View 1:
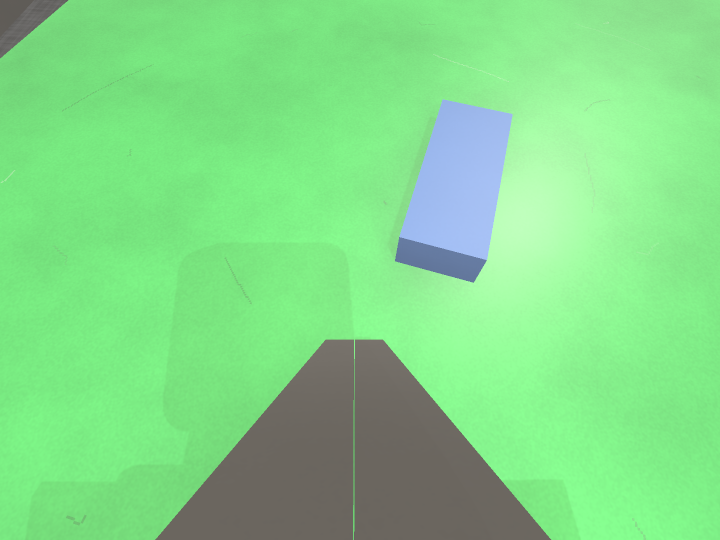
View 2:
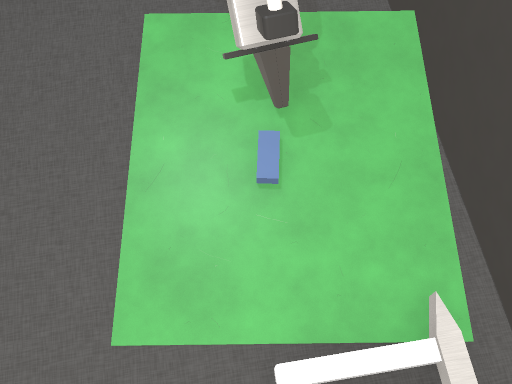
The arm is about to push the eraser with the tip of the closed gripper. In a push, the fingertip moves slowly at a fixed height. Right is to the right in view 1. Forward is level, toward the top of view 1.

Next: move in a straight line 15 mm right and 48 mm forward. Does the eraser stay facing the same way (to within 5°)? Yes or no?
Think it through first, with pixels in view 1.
The push goes from (354, 368) to (405, 207).
In view 1, it goes mostly up.
The center of mass is at (456, 183).
The push's line passes left of the center of mass.
Pushing up, left of the center of mass, turns it clockwise.
Answer: No
